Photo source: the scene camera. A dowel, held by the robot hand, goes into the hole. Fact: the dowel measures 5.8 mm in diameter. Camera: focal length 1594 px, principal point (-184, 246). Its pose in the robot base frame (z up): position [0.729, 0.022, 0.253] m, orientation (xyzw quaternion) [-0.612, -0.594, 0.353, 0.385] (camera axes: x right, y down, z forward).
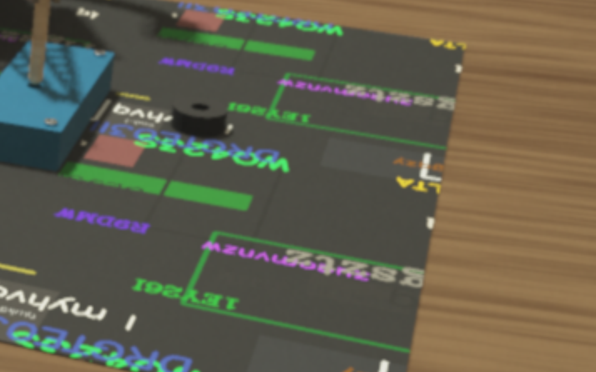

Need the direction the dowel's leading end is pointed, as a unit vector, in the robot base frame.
[0.00, 0.00, -1.00]
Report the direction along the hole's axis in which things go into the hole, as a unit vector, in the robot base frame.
[0.00, 0.00, -1.00]
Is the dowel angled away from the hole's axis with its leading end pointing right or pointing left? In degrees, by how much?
0°
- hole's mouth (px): (34, 85)
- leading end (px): (35, 83)
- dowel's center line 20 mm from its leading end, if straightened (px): (39, 37)
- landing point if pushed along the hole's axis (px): (34, 86)
